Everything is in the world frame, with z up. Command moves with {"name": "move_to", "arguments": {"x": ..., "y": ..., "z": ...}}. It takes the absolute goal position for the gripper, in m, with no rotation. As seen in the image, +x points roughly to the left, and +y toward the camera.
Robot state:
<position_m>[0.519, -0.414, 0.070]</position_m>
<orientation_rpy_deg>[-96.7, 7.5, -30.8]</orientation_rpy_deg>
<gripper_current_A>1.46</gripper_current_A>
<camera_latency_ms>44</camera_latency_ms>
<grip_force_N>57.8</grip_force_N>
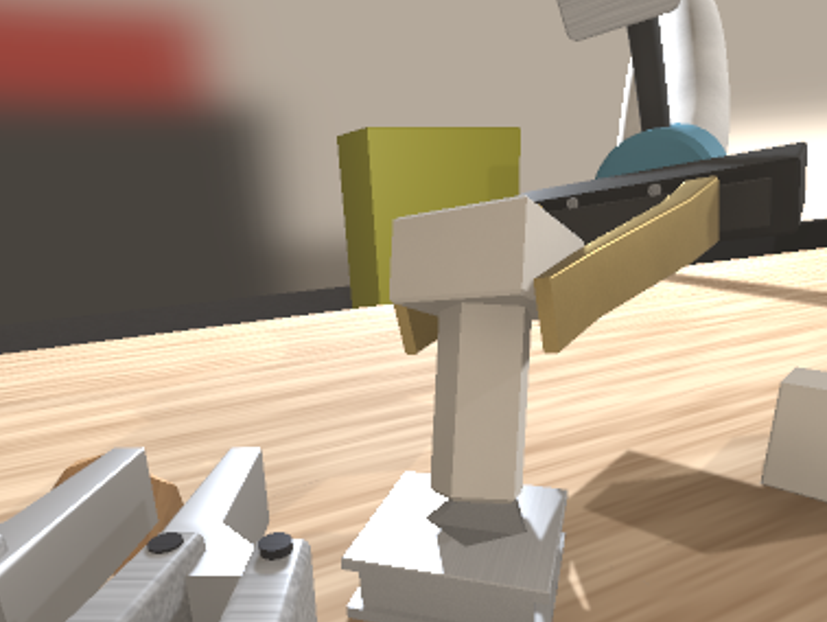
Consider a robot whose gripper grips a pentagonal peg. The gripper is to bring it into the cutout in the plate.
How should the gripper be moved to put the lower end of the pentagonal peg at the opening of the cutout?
{"name": "move_to", "arguments": {"x": 0.519, "y": -0.413, "z": 0.065}}
